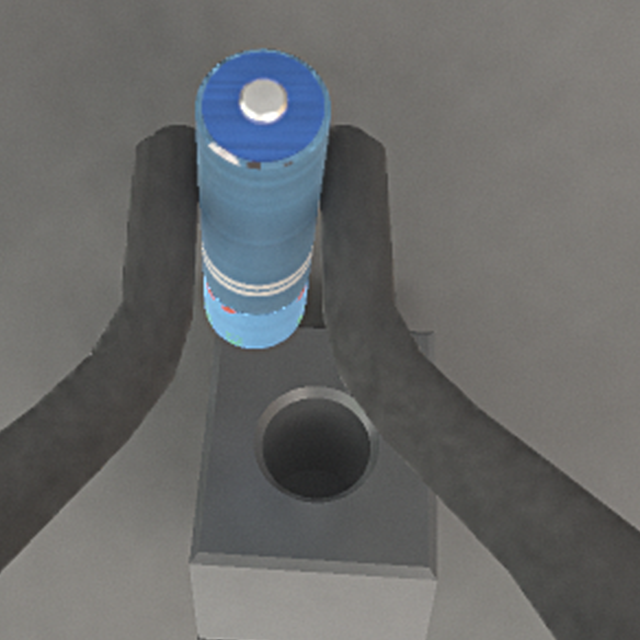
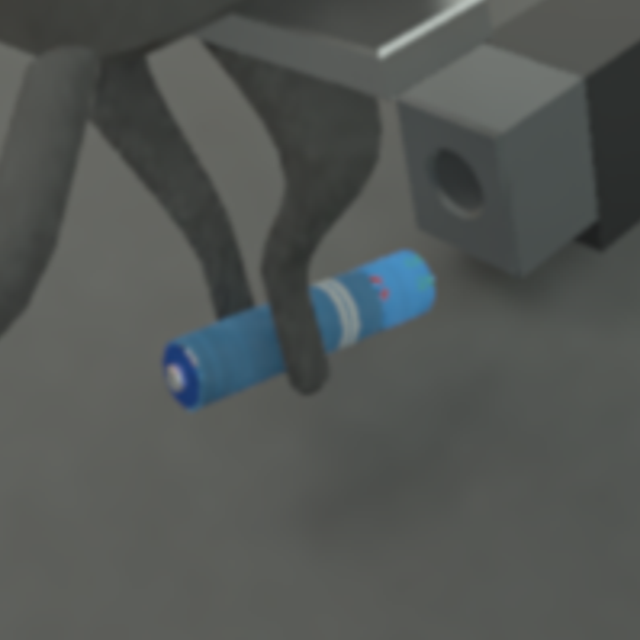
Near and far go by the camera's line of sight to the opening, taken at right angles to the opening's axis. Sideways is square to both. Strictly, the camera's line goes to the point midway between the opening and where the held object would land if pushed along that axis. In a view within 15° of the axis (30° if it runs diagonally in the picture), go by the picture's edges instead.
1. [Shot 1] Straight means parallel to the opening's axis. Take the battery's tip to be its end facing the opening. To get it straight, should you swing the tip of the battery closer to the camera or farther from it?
closer

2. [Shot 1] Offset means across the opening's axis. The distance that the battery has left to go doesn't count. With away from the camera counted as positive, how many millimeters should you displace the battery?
-6.8 mm

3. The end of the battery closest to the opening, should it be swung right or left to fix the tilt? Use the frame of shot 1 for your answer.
It should be swung right.

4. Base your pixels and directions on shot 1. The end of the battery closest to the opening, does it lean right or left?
It leans left.

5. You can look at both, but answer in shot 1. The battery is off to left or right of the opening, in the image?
Left
